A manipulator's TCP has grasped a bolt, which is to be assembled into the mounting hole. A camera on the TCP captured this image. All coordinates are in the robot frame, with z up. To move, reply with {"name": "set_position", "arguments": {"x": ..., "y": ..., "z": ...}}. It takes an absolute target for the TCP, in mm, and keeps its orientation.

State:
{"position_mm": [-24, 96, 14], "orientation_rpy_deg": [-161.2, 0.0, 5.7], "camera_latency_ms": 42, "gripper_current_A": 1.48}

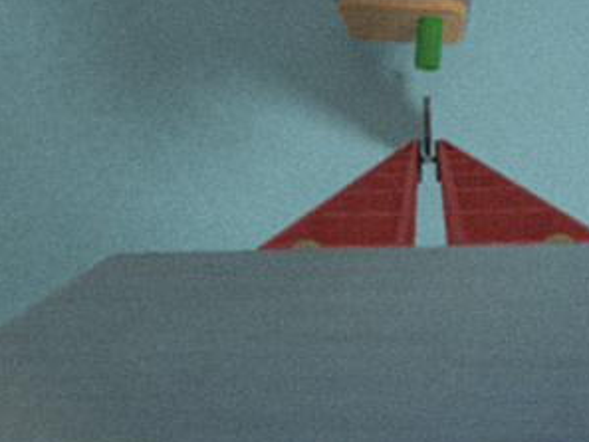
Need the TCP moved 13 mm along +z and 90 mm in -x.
{"name": "set_position", "arguments": {"x": -114, "y": 96, "z": 27}}
